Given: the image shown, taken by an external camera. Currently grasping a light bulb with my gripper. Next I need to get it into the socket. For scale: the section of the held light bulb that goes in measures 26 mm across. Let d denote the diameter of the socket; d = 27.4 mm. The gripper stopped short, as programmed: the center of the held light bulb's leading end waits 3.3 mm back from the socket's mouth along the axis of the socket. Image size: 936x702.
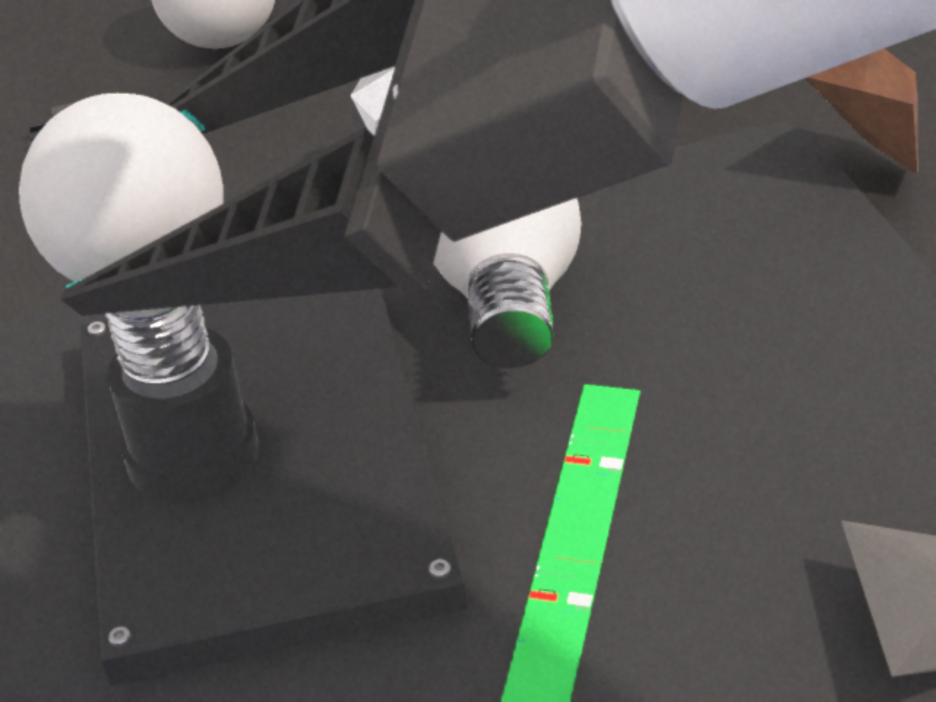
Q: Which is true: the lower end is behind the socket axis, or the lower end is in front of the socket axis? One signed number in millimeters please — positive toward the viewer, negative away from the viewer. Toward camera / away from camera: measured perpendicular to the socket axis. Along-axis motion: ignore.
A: -0.3

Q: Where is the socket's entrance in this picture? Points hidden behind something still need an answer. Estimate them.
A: x=169, y=365

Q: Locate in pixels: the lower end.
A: x=165, y=356

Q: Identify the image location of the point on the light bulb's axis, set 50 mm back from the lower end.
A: x=128, y=216

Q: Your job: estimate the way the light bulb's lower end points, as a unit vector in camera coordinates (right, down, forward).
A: [0.08, 0.74, 0.67]

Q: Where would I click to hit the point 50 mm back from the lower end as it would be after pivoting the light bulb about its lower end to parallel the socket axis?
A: x=129, y=216

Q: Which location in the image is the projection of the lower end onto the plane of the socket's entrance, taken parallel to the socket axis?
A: x=167, y=364

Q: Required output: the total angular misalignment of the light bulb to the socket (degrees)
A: 0°
